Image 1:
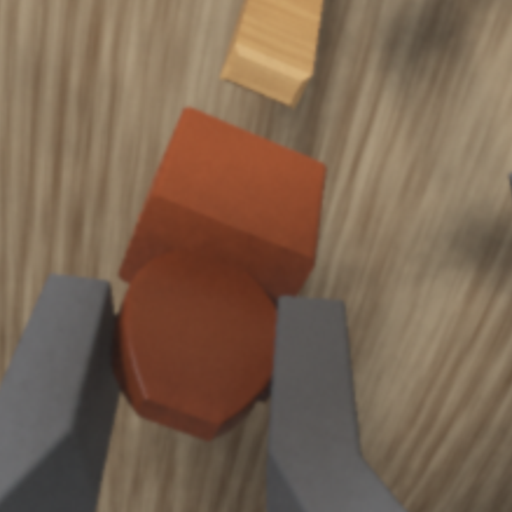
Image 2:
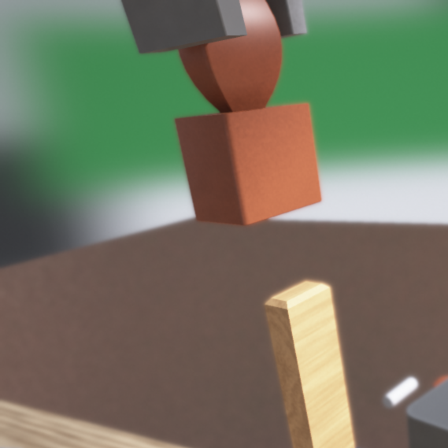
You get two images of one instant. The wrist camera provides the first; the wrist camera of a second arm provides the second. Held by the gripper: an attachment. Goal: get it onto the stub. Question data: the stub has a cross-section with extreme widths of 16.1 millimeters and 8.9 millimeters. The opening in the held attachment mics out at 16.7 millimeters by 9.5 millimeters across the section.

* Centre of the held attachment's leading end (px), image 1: (237, 175)
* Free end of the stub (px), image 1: (264, 80)
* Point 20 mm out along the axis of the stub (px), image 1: (251, 139)
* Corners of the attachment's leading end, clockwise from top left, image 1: (185, 103), (329, 164), (285, 241), (150, 185)
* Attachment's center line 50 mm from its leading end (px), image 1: (184, 393)
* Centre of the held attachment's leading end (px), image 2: (261, 211)
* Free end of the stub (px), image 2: (296, 290)
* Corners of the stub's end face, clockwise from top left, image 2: (270, 297), (305, 280), (321, 283), (286, 301)
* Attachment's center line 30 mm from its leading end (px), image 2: (239, 88)
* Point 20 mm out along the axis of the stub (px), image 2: (283, 216)
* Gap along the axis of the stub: 21.2 mm
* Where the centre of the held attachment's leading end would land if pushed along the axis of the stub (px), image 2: (275, 287)
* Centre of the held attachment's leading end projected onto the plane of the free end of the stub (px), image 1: (252, 111)
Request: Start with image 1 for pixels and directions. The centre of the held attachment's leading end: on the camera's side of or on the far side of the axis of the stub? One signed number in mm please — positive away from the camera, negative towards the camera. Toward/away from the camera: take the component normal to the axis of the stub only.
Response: 7.6
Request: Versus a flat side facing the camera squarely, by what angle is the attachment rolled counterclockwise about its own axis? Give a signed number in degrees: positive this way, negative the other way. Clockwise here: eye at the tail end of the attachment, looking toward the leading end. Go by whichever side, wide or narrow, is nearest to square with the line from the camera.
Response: -10
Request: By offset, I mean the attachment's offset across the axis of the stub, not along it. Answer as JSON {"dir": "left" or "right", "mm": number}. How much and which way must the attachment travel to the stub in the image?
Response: {"dir": "right", "mm": 1.0}
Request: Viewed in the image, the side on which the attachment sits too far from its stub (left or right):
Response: Left
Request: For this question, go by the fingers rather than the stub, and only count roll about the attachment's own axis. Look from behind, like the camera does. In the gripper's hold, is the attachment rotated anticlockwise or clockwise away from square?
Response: It's rotated clockwise by 20 degrees.
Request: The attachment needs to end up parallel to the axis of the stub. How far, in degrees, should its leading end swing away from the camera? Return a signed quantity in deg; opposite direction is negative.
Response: 0
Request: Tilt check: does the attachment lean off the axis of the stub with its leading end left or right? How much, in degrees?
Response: Right, 1 deg
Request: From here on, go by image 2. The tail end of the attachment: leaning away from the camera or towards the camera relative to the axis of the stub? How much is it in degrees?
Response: Away, 1 deg
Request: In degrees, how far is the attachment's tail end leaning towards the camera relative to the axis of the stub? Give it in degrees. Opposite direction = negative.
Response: -1
